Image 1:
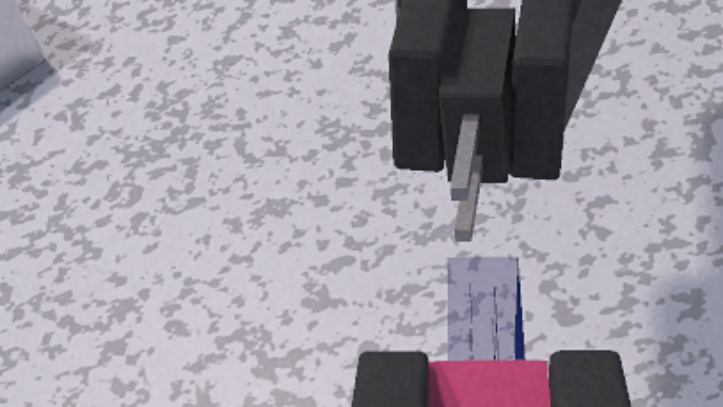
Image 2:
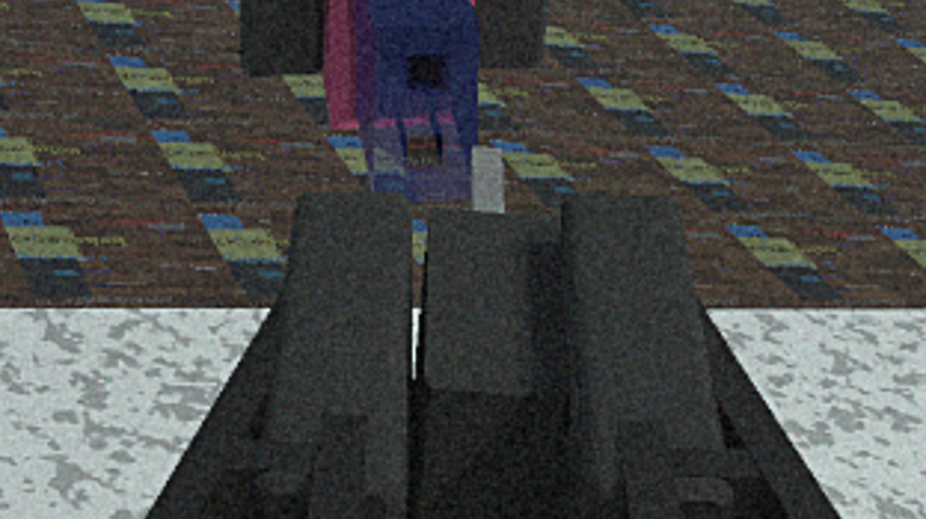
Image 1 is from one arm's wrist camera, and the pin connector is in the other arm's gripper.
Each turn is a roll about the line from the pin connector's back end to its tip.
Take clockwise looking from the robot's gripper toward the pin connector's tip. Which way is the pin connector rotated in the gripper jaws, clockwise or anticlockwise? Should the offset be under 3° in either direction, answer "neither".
Clockwise

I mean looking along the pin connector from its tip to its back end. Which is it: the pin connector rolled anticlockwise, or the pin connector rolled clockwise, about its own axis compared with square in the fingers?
Anticlockwise

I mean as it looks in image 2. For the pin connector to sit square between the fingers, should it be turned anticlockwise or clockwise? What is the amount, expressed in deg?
Anticlockwise, 4°
